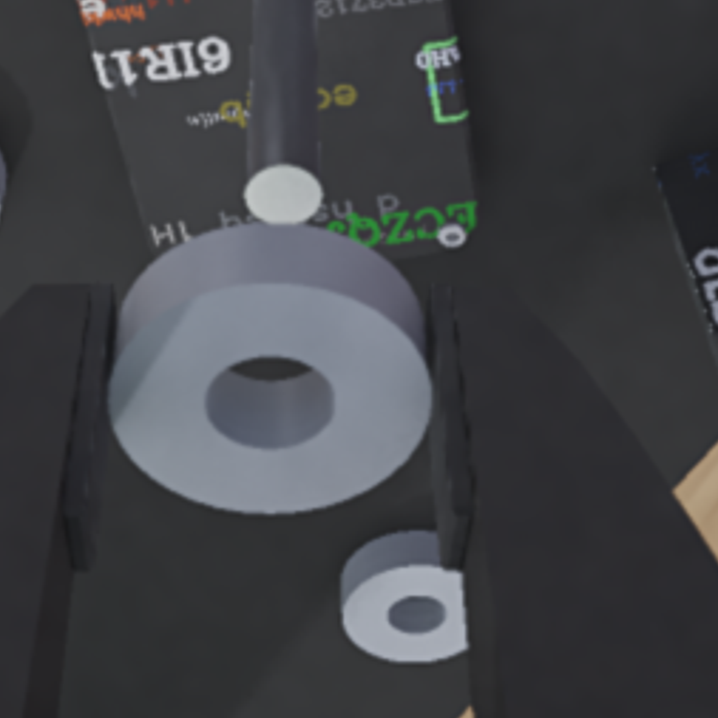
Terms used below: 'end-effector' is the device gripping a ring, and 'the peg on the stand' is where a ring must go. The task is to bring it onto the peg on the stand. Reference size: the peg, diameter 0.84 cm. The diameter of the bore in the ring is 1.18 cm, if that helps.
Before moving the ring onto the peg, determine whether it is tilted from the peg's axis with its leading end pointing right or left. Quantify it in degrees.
0°

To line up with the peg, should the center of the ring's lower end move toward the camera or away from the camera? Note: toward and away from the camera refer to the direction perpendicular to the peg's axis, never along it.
Away

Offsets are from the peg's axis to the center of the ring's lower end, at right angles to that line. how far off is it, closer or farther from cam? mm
closer, 4 mm

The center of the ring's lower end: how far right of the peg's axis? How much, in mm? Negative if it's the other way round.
-1

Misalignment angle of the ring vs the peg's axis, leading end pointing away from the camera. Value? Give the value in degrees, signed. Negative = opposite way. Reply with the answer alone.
0

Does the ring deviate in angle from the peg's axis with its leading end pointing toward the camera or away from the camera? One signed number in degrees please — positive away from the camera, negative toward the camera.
0
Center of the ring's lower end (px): (271, 336)
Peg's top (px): (283, 195)
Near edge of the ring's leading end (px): (272, 219)
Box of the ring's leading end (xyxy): [118, 220, 423, 443]
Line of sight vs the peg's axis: 45°
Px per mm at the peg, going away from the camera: 6.9

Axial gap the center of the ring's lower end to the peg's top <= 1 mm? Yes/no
No
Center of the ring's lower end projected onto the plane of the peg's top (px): (273, 167)
